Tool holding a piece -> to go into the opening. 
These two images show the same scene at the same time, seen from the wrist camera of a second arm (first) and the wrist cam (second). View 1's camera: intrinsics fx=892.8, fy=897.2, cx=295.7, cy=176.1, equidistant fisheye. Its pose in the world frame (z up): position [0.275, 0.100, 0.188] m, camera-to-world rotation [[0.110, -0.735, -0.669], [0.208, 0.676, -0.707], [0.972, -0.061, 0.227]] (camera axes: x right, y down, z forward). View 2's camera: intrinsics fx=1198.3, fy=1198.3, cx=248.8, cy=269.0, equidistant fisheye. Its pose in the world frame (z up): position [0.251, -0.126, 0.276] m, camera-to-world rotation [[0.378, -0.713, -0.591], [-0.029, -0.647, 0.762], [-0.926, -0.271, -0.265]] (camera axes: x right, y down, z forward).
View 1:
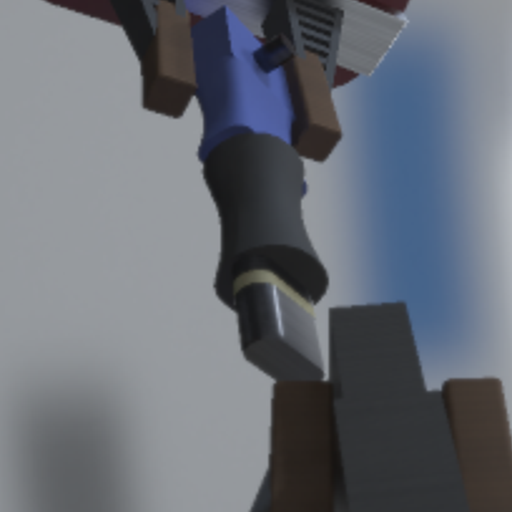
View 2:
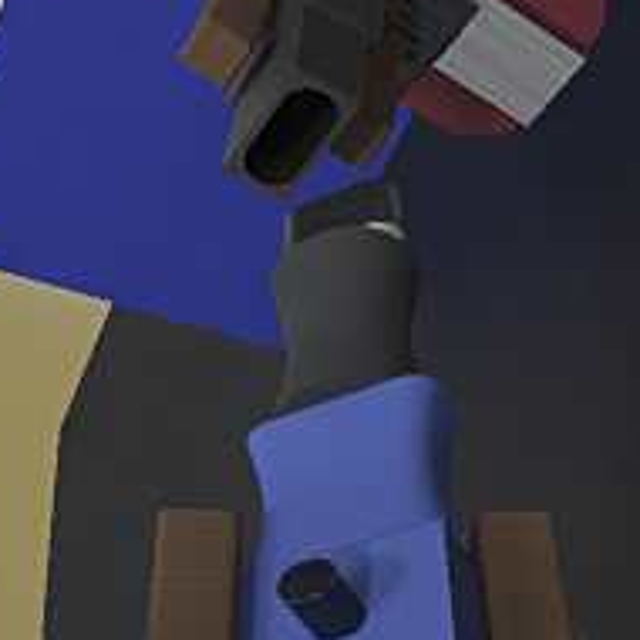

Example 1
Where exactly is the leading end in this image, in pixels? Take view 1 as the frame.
(285, 365)
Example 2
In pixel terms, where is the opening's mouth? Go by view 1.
(364, 354)
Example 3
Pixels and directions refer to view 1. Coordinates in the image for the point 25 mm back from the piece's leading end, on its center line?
(266, 253)
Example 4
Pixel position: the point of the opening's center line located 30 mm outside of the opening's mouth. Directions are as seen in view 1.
(341, 230)
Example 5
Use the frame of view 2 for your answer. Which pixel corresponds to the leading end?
(341, 210)
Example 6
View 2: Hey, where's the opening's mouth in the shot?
(289, 138)
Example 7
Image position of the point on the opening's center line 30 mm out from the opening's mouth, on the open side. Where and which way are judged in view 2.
(265, 272)
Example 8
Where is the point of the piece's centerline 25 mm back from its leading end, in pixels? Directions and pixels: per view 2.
(347, 318)
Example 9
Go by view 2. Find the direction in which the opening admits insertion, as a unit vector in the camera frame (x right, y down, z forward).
[0.13, -0.67, 0.73]
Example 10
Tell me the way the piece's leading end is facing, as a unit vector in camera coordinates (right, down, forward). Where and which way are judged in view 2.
[0.03, -0.62, 0.78]
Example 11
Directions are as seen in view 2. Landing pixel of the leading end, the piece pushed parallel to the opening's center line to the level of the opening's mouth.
(343, 197)
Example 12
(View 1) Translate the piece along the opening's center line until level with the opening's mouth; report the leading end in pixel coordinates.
(286, 380)
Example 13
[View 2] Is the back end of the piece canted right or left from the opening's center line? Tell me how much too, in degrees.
5.5° right
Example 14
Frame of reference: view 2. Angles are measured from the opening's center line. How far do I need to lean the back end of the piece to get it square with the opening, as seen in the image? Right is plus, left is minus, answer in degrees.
-5.5°
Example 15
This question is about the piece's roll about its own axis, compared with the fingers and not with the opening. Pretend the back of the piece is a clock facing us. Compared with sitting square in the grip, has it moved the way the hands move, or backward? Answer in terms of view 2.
It has moved backward, 27.4°.
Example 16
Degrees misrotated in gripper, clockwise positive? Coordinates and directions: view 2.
-27.4°
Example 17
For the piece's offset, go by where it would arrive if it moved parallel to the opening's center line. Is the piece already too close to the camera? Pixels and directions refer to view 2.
No
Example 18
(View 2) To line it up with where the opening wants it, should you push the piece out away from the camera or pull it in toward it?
Pull in
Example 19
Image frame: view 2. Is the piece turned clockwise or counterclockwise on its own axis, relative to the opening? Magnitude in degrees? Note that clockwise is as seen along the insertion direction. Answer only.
33.8° clockwise
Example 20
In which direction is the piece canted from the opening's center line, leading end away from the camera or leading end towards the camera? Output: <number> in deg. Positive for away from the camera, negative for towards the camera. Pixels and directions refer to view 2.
4.3
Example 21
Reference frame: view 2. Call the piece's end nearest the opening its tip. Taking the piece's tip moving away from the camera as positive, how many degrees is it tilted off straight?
4.3°
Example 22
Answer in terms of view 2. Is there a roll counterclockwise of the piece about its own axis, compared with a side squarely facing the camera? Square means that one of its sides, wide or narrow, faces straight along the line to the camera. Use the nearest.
Yes
